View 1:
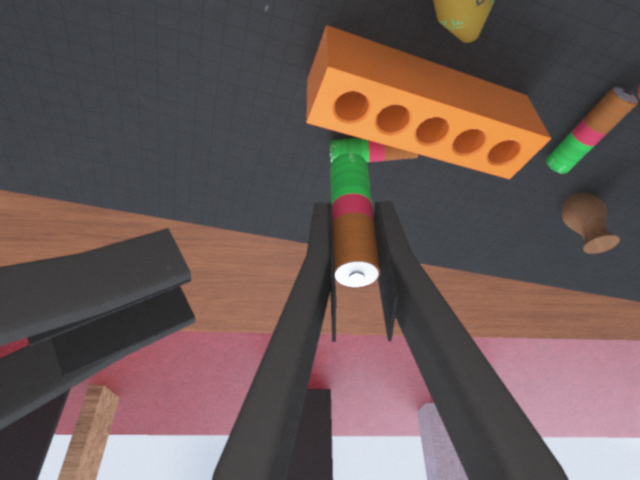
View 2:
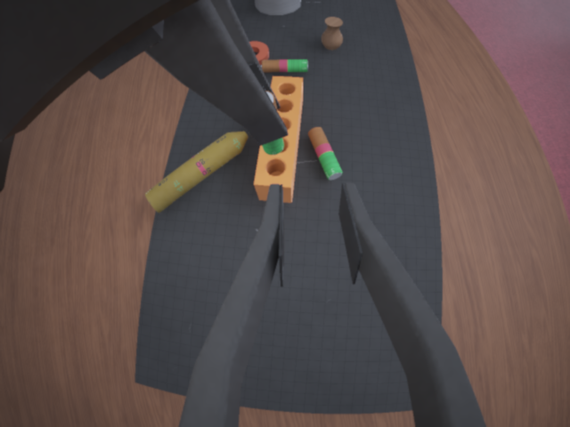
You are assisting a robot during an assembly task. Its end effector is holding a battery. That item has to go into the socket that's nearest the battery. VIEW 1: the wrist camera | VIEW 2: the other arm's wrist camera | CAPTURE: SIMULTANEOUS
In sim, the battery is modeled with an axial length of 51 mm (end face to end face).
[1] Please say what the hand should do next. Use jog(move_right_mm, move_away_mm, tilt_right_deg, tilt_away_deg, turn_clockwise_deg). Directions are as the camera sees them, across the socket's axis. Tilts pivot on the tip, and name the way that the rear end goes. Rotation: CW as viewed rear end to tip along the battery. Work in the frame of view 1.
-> jog(3.3, 0.0, 0, 3, 0)
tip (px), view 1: [348, 167]
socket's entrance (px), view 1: [351, 107]
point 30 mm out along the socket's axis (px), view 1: [356, 153]
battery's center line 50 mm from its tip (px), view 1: [356, 274]
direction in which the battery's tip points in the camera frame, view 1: [0.00, -0.76, 0.65]
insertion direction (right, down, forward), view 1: [-0.01, -0.80, 0.60]
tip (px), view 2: [273, 146]
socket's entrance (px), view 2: [275, 166]
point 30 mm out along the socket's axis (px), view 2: [272, 147]
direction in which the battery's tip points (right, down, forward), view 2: [0.09, 0.29, 0.95]
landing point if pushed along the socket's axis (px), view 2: [276, 170]
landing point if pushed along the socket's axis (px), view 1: [344, 108]
